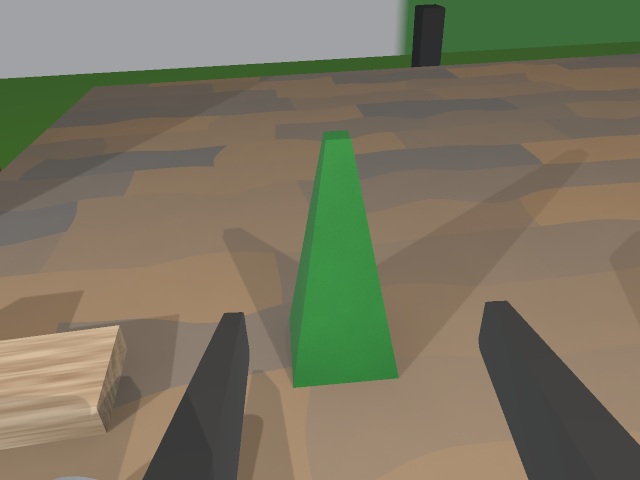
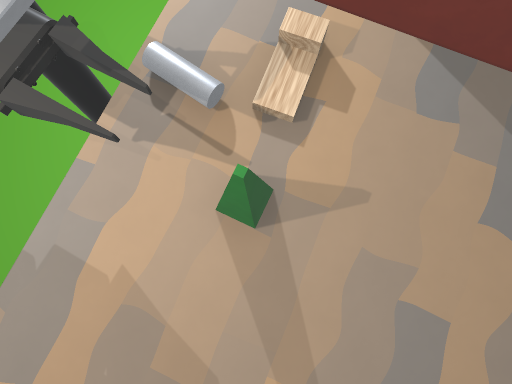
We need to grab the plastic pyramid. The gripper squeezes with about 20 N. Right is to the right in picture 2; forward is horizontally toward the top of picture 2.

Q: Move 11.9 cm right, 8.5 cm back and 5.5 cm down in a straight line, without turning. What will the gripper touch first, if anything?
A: The plastic pyramid
